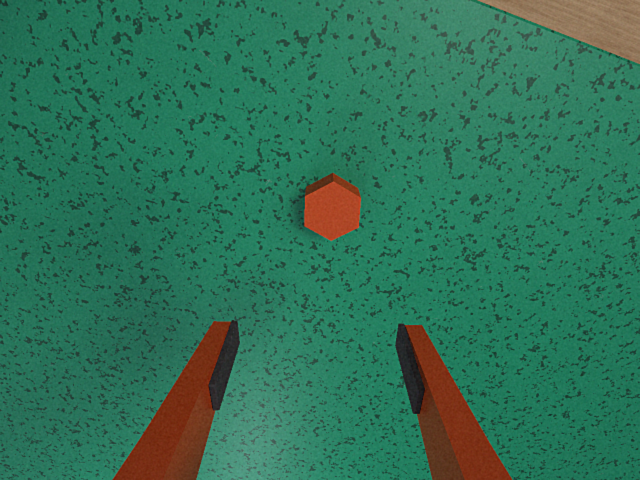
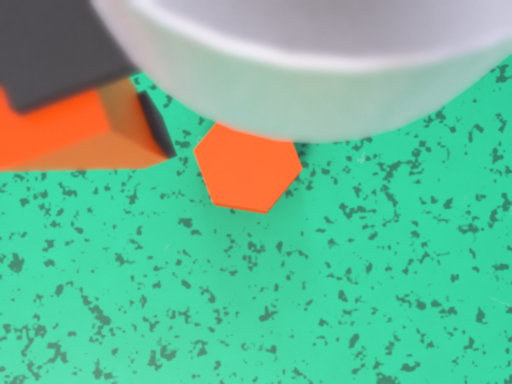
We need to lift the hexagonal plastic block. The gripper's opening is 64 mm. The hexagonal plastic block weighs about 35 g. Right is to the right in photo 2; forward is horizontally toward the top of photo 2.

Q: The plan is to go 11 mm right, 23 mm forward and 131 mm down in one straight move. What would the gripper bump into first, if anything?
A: Nothing
